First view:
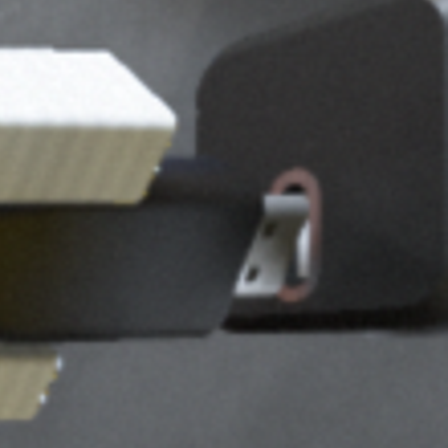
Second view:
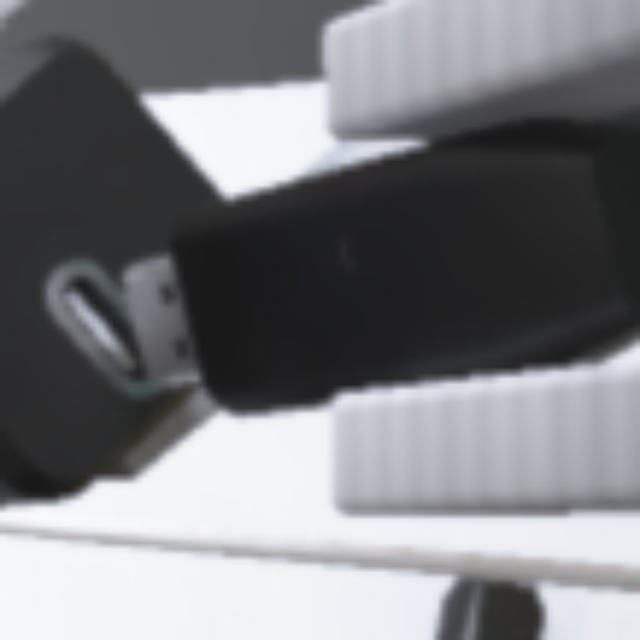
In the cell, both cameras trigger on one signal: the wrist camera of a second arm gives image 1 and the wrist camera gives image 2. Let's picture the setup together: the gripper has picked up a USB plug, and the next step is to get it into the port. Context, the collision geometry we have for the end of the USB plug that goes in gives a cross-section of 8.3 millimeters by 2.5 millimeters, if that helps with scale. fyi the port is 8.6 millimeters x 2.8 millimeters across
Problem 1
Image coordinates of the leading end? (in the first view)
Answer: (285, 246)
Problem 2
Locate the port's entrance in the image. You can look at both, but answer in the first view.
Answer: (294, 235)
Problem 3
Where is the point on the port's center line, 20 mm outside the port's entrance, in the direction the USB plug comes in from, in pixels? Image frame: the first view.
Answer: (68, 231)
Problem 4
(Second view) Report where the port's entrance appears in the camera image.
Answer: (109, 328)
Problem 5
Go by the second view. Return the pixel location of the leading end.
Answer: (149, 325)
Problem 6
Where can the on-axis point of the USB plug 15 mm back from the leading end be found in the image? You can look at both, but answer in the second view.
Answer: (363, 282)
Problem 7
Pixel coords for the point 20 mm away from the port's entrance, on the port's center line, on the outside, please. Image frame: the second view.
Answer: (385, 262)
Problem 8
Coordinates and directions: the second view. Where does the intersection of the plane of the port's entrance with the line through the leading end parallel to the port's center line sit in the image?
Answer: (129, 330)
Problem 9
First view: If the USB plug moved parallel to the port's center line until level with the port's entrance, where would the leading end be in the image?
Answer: (304, 246)
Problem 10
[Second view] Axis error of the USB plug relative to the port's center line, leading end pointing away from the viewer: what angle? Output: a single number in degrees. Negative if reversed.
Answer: -1
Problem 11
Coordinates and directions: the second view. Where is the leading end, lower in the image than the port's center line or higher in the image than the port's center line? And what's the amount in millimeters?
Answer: 0 mm
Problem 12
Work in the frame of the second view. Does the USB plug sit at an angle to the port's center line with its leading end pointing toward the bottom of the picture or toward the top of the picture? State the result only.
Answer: Up
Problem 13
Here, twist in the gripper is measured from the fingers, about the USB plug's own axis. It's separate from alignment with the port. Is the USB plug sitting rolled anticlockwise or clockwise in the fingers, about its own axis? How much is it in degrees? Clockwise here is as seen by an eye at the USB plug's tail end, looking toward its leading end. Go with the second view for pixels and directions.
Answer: 13° anticlockwise
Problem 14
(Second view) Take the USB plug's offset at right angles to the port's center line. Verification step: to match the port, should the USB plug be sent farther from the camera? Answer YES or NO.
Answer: NO
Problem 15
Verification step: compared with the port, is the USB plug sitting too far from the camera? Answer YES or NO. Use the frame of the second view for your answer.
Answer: YES
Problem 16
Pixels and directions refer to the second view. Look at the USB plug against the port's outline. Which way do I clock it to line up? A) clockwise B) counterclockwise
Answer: B
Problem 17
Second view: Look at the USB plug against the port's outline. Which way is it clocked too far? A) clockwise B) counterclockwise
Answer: A
